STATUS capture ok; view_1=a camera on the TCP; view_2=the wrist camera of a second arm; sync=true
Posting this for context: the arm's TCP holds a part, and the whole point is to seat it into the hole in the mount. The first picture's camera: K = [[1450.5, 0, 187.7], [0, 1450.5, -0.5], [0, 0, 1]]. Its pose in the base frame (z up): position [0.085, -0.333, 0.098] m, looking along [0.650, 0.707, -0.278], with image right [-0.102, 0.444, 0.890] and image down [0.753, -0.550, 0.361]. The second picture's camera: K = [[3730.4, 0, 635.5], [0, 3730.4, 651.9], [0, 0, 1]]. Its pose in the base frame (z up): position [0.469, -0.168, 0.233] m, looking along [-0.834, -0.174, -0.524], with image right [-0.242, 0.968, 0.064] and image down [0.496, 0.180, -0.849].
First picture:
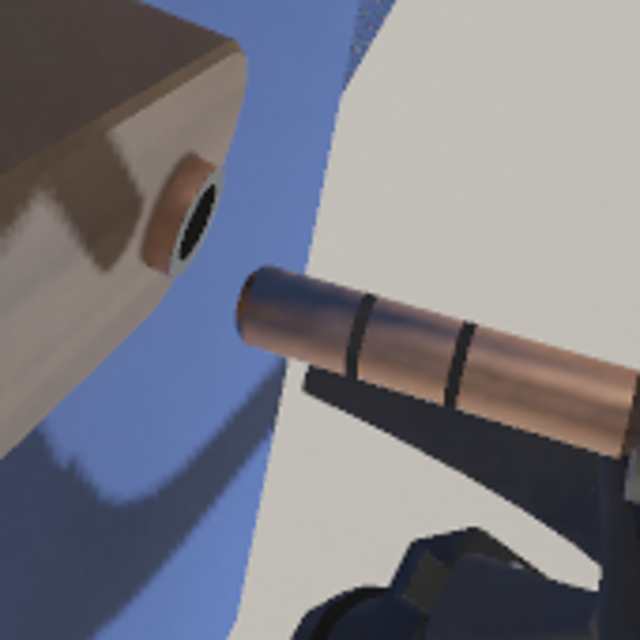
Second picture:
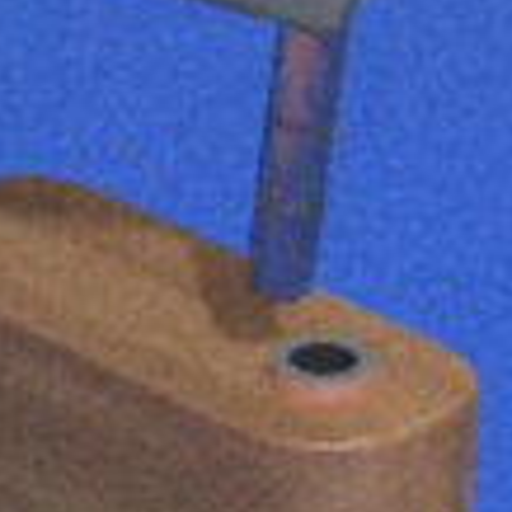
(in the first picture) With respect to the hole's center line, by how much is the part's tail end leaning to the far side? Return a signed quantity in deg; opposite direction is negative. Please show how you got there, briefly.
If it were straight, the part would be seen about 80° from end-on
It's seen about 77° from end-on
Its tail end leans 80 - 77 = 3° to the near side, so its tip points to the far side
So: -3

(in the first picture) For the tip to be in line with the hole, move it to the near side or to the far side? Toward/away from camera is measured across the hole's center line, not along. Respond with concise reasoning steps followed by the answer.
The first picture: tip at (244, 300), hole at (197, 222)
The second picture: tip at (276, 294), hole at (322, 359)
Let g be the gap along the axis, d the offset away from the first picture's camera, and s the offset downward in the first picture
s ≈ 4.0 mm
In the first picture it looks 5.8 mm out along the axis: 0.98 g + 0.21 d = 5.8
In the second picture it looks 5.8 mm out along the axis: 0.89 g - 0.43 d - 0.16 s = 5.8
Solving: g = 6.3 mm, d = -1.9 mm
So: far side

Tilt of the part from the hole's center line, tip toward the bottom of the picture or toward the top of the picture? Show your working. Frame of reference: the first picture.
Tip at (244, 300)
20 mm back along its center line: (501, 376)
If it were straight, that would be at (489, 414)
The difference has a component of 39.7 px toward the top of the picture
At about 13.82 px/mm, that's 39.7 / 13.82 = 2.9 mm
Its tail end leans asin(2.9 / 20) = 8° that way, so its tip points toward the bottom of the picture
So: down
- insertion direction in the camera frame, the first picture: [-0.89, -0.36, 0.28]
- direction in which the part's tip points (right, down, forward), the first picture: [-0.93, -0.21, 0.31]
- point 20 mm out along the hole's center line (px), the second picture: (327, 161)
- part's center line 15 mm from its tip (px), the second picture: (297, 139)
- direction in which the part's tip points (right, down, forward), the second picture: [-0.17, 0.89, 0.42]
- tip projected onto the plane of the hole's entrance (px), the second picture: (275, 356)
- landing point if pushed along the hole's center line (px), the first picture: (171, 267)
